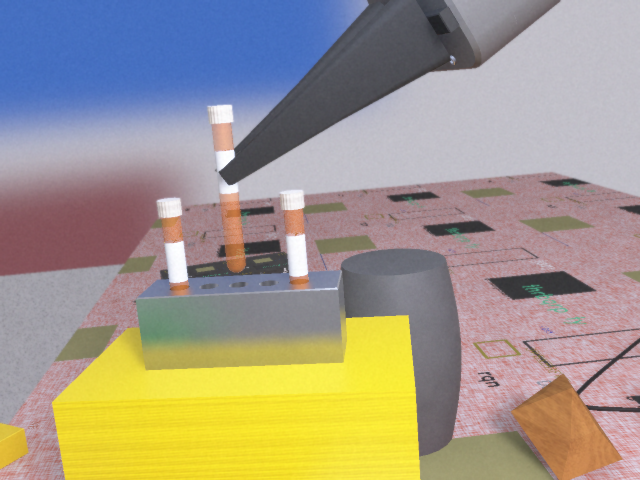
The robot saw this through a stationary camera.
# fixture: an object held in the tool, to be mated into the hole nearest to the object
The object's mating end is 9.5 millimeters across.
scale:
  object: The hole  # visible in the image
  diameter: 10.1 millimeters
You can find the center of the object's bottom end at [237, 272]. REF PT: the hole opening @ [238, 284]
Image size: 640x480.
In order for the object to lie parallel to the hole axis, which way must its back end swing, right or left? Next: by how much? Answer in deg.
0°
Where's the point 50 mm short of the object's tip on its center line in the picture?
[226, 174]
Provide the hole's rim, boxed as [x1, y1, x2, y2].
[229, 281, 248, 287]
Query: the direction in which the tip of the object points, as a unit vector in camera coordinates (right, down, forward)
[0.08, 0.97, 0.22]
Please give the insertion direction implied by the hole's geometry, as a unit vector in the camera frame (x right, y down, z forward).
[0.08, 0.97, 0.22]
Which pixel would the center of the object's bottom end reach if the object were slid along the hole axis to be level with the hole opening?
[238, 286]
